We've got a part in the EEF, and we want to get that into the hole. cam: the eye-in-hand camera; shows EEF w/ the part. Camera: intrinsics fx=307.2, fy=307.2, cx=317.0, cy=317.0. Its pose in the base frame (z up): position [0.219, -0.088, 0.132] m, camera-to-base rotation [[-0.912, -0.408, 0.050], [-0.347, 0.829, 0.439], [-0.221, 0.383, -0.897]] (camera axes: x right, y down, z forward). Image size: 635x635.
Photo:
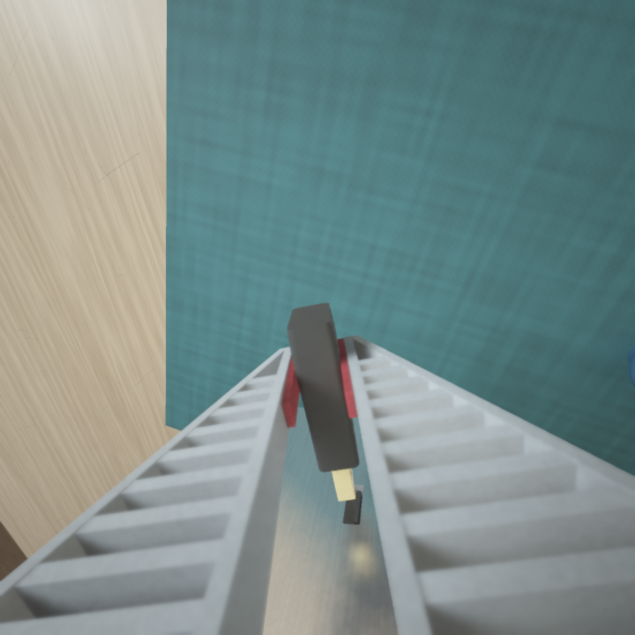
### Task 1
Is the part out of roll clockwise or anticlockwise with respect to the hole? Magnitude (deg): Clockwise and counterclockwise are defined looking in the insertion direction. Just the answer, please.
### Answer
Anticlockwise, 13°
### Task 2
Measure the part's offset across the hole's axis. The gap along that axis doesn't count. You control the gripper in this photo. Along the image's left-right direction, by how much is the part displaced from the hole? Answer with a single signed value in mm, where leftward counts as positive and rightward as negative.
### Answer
+1 mm
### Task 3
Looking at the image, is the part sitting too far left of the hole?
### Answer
Yes
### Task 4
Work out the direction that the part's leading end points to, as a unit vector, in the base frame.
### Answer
[-0.54, 0.84, 0.04]
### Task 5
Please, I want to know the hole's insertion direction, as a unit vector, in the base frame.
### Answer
[-0.54, 0.84, 0.00]
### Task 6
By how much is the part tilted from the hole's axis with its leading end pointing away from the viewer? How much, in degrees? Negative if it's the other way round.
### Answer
-2
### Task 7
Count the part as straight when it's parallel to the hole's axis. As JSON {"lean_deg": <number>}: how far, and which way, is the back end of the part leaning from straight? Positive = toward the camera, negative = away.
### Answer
{"lean_deg": -2}
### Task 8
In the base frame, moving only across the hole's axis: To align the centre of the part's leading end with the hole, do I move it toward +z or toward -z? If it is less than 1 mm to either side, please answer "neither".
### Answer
neither
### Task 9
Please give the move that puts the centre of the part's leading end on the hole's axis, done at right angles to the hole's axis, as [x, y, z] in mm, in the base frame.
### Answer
[-0.7, -0.4, -0.5]
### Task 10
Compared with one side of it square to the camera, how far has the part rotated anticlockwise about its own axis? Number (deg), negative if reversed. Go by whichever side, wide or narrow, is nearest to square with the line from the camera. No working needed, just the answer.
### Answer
-6
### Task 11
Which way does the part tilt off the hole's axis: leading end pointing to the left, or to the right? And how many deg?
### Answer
Left, 1°
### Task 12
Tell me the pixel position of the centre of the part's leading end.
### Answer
(345, 481)
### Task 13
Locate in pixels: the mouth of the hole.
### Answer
(353, 503)
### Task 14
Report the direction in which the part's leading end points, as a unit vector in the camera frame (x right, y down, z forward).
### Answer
[0.19, 0.93, 0.30]
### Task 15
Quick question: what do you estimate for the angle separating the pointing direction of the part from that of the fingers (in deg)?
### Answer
90°
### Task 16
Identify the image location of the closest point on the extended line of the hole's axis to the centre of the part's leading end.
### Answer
(348, 480)
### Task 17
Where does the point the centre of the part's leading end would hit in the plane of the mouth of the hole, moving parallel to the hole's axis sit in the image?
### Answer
(350, 504)
